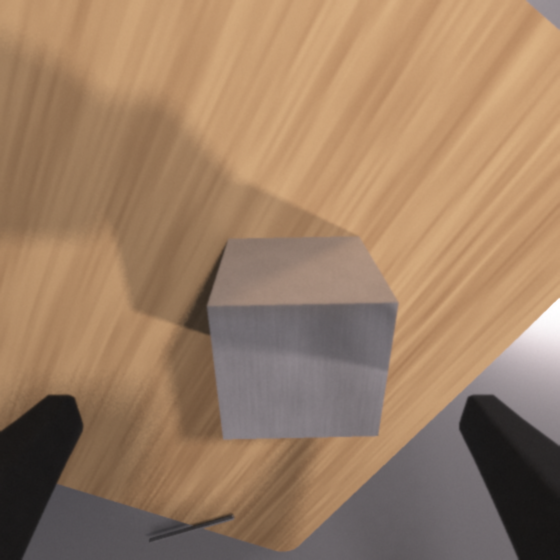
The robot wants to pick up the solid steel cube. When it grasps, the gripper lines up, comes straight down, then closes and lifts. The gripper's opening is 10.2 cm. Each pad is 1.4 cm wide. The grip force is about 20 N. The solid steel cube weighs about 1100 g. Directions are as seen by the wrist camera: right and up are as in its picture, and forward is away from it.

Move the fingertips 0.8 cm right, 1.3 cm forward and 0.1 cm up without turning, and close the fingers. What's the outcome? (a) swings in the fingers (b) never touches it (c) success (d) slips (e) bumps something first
b

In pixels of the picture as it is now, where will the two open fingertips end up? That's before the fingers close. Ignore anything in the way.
(130, 392) and (467, 392)

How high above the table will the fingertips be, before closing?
5.5 cm

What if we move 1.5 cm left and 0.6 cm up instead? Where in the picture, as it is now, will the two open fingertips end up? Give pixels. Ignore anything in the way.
(24, 388) and (408, 387)
